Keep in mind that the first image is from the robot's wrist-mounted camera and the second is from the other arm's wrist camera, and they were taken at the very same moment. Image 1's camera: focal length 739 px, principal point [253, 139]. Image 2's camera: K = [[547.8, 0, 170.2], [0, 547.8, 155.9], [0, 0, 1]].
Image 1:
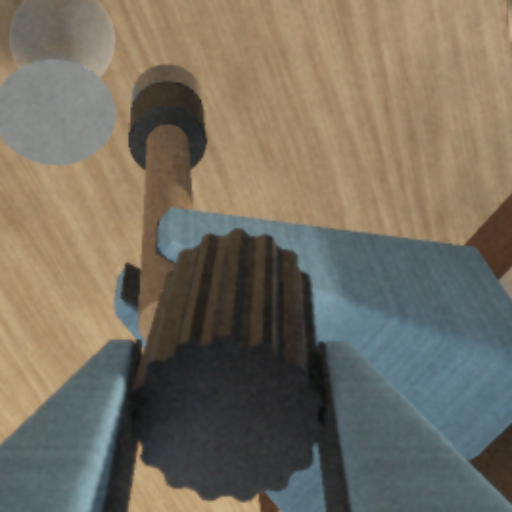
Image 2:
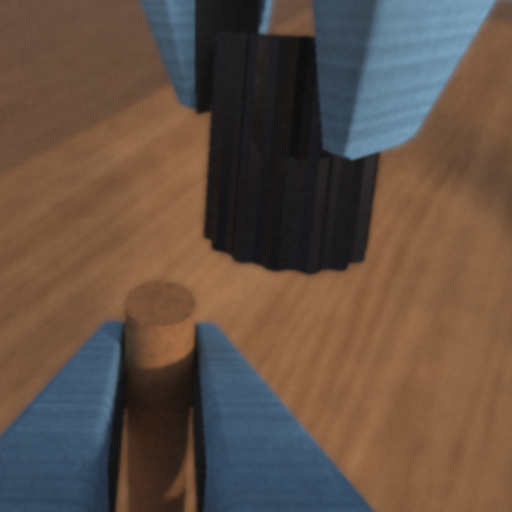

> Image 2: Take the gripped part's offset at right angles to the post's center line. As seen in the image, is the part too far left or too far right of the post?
Too far right
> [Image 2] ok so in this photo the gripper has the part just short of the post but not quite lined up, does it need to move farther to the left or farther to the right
farther to the left
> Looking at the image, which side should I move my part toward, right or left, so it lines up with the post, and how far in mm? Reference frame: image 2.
Left, 13.1 mm
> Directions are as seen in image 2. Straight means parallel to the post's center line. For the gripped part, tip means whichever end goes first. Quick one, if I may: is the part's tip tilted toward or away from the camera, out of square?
Toward
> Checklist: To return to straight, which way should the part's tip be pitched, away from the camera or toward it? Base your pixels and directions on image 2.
The tip should be pitched 11° away from the camera.
